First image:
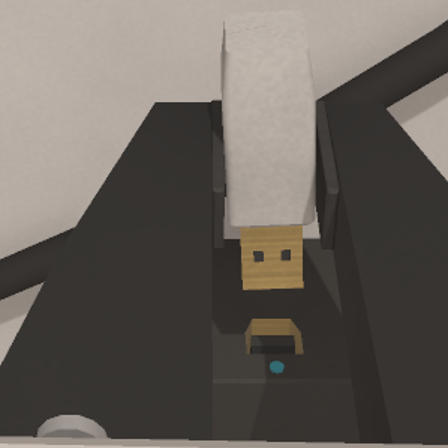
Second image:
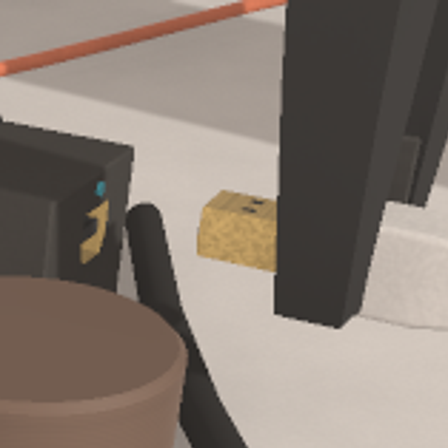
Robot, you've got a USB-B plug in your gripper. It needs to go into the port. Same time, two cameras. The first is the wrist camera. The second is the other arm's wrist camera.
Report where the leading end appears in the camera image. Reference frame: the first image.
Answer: (271,273)
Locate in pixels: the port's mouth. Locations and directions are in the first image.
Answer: (273,336)
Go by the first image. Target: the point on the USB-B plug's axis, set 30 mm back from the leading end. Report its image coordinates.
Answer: (266,77)
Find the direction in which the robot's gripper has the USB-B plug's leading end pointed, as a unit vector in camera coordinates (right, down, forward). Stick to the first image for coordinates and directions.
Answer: [0.07, 0.85, 0.52]
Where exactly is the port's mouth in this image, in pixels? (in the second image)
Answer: (93,233)
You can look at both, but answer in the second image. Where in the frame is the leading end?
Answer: (206,223)
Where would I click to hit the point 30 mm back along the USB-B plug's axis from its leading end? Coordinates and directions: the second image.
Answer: (430,270)
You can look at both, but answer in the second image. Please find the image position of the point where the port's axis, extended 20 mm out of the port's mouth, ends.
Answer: (229,263)
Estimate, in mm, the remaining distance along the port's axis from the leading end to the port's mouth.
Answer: 15.6 mm
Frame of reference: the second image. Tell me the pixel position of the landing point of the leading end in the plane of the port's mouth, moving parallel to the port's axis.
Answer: (100,201)
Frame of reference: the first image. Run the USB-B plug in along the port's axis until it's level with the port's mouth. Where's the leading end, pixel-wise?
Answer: (267,357)
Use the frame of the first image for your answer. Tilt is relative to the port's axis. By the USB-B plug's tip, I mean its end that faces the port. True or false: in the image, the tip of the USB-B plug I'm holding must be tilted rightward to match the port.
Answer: False
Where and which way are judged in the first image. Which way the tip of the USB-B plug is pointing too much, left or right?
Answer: It points too much to the right.
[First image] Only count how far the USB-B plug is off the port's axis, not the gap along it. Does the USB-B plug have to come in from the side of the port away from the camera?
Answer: No
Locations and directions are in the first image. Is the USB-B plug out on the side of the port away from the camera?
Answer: No
